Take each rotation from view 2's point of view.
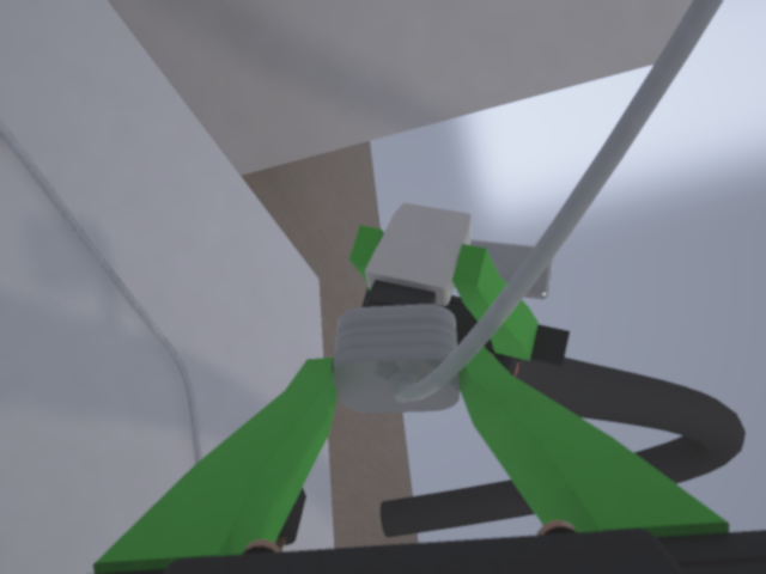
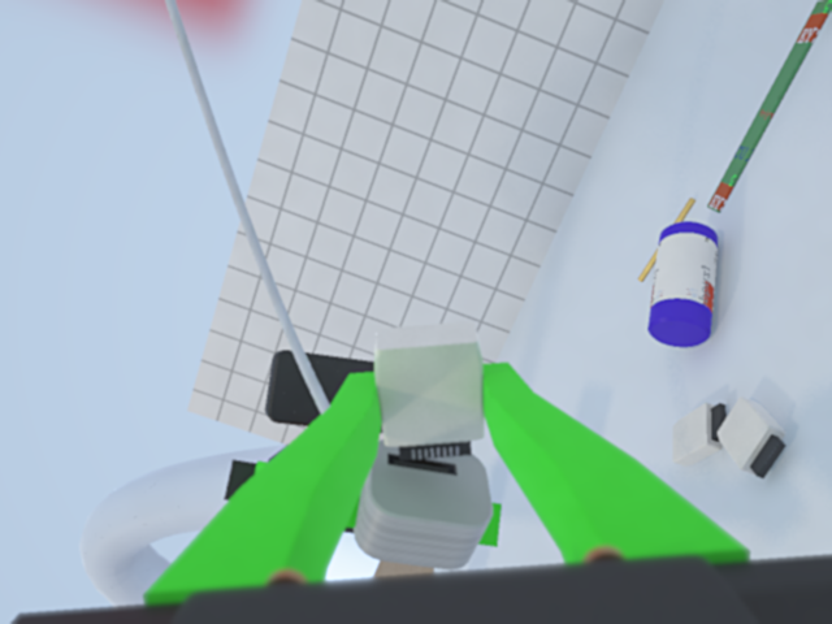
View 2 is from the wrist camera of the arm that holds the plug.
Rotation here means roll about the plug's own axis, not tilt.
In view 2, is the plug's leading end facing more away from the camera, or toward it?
away

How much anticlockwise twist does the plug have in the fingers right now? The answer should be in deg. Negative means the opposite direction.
0
